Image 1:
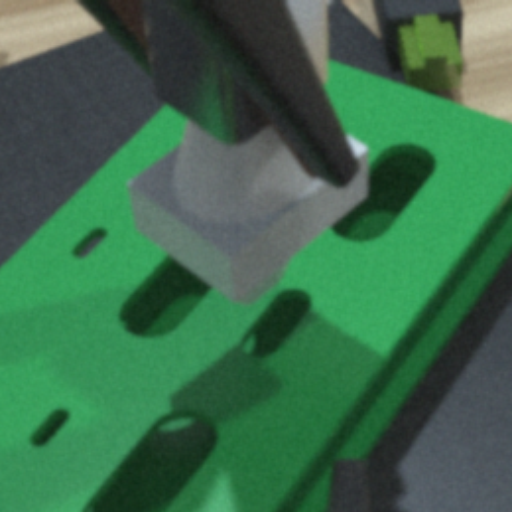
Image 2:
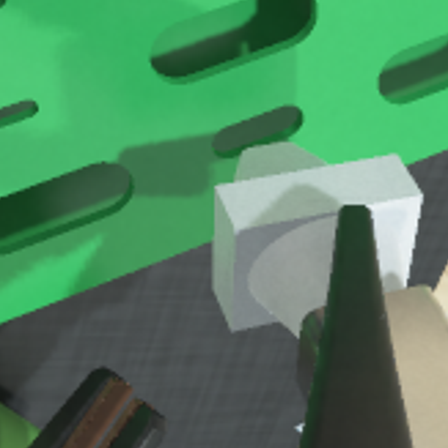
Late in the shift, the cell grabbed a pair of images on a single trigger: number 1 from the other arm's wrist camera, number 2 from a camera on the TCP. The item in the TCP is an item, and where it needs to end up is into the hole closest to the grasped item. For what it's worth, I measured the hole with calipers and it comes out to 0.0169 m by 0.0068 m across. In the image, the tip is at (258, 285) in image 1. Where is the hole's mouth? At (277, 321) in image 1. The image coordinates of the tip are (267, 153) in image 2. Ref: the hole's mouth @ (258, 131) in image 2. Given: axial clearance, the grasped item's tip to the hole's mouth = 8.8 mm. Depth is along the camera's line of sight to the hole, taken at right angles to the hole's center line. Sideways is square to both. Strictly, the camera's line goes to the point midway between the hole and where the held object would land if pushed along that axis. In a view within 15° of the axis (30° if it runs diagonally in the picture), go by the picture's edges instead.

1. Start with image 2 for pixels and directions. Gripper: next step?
Tilt the item's rear end 4° to the right and 3° nearer to the camera, pivoting on its tip. Turn it 12° anticlockwise, as seen from its rear end. Shift the item 0.6 mm to the right and 2.3 mm further from the camera. Then slide it straight in.

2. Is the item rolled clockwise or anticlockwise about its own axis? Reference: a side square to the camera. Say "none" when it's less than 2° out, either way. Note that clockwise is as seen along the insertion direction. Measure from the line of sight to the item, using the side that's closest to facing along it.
Clockwise

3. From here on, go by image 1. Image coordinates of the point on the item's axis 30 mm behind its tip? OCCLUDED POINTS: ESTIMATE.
(247, 151)

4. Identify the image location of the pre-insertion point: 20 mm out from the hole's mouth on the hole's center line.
(267, 234)

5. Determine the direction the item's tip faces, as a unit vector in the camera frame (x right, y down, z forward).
[-0.01, 0.53, 0.85]

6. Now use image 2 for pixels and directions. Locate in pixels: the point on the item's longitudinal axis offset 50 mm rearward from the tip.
(383, 375)

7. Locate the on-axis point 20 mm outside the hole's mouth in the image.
(302, 198)

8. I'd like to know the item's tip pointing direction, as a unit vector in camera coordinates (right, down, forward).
[-0.37, -0.67, 0.65]

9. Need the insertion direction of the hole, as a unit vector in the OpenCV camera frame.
[-0.40, -0.61, 0.69]

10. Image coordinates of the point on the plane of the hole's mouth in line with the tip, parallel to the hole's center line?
(249, 125)

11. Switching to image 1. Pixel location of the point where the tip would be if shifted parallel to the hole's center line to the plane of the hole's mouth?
(263, 322)
